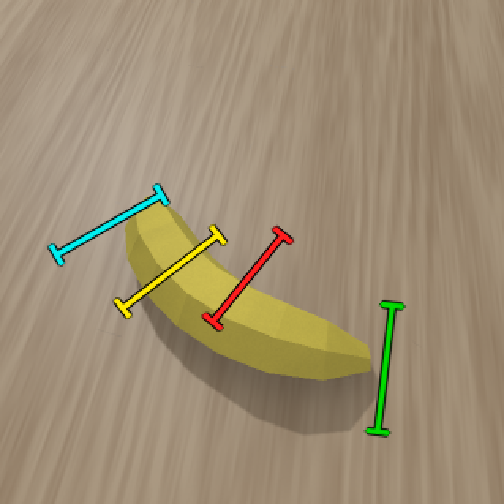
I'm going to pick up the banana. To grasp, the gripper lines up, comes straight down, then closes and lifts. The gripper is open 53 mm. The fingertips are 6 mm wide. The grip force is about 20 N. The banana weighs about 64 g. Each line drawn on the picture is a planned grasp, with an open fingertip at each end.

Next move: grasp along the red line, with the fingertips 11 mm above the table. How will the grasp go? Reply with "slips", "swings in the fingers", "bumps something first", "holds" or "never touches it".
bumps something first
